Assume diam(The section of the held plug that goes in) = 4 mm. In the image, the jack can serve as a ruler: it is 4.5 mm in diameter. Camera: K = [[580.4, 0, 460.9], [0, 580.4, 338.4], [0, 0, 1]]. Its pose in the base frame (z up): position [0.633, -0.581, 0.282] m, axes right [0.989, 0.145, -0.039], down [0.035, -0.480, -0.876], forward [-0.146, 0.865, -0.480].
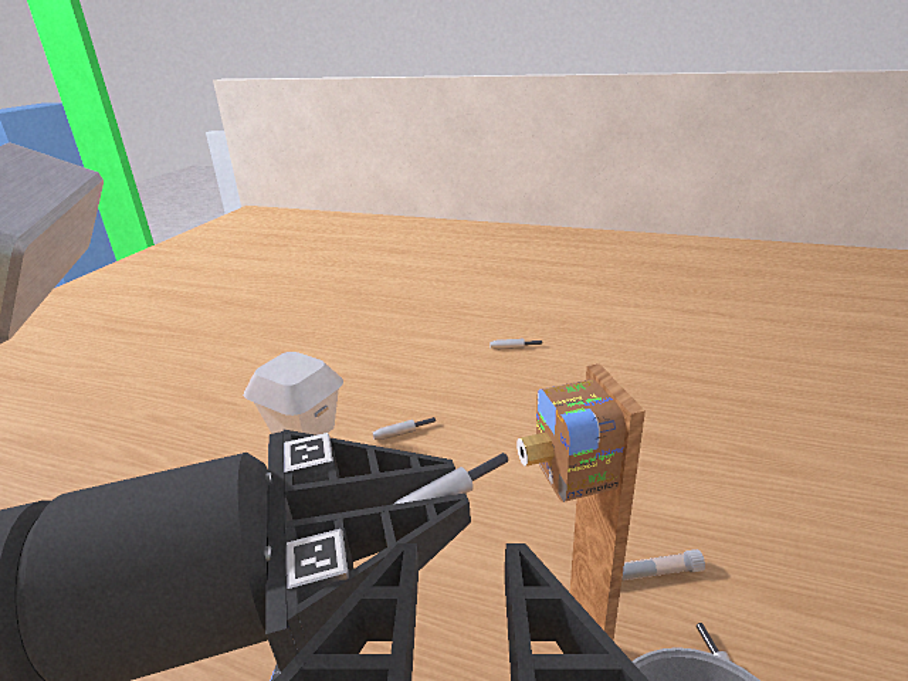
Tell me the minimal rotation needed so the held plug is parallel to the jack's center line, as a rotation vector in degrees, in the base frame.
[-2, 5, -16]
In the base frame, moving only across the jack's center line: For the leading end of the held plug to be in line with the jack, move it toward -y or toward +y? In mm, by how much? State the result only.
-y, 3.6 mm
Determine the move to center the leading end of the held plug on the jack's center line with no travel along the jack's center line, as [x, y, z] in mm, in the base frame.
[1.6, -3.6, 4.0]
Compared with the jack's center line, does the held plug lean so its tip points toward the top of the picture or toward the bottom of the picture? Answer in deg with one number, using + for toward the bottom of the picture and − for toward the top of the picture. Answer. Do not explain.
-14
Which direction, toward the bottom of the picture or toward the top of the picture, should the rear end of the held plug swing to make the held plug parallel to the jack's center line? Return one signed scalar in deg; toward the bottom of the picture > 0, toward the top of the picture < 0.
-14
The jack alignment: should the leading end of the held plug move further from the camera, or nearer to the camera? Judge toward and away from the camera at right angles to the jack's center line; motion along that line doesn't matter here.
Nearer
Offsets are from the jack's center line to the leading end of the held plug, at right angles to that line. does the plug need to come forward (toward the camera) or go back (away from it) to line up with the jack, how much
forward, 5.6 mm
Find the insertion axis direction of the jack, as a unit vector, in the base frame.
[0.91, 0.41, 0.00]
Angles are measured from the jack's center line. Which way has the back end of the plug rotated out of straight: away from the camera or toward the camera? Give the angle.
Toward the camera, 9°
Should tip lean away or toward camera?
toward
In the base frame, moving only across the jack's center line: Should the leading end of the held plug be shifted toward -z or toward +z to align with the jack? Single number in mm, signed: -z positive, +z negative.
-4.0
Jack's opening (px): x=522, y=452
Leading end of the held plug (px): x=506, y=456
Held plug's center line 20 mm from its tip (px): x=461, y=481
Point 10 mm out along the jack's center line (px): x=496, y=458
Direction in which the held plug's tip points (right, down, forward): [0.84, -0.36, 0.41]
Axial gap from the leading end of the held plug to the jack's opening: 4.7 mm
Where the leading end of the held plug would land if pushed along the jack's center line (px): x=518, y=454
